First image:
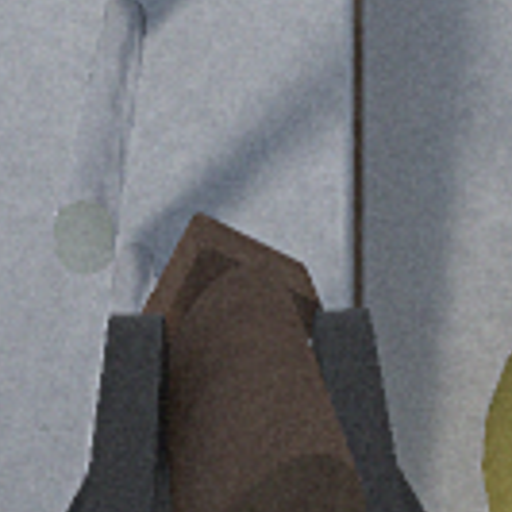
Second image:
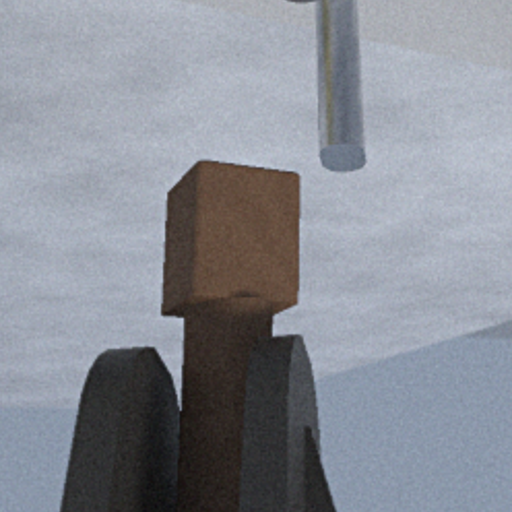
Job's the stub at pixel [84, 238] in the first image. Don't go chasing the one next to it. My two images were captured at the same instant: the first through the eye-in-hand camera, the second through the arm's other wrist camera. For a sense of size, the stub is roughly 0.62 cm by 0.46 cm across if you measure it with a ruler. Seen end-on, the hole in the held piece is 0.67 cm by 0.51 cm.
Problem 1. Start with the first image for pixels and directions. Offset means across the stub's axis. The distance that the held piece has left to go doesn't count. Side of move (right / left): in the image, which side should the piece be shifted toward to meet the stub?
Left

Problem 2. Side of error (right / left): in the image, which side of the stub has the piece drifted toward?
Right

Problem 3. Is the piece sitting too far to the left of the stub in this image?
No

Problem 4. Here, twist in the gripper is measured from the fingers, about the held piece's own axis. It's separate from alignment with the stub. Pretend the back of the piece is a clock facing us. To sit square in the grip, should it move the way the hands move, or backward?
It should move backward, 29°.

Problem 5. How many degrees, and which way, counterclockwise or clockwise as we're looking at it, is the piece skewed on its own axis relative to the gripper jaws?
29 degrees clockwise

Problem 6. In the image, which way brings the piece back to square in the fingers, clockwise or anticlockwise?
anticlockwise

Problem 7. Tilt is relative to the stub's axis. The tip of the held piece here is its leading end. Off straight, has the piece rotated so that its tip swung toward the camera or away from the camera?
Away from the camera

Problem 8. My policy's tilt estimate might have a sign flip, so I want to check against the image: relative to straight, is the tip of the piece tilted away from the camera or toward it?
The tip is tilted away from the camera.

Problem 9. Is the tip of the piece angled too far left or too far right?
Too far left

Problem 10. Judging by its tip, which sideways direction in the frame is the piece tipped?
Left

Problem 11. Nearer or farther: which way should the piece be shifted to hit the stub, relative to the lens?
Nearer

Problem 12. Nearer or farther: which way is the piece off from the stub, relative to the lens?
Farther

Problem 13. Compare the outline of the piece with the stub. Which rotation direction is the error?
Clockwise

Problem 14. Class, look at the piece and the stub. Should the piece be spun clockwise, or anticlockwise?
anticlockwise
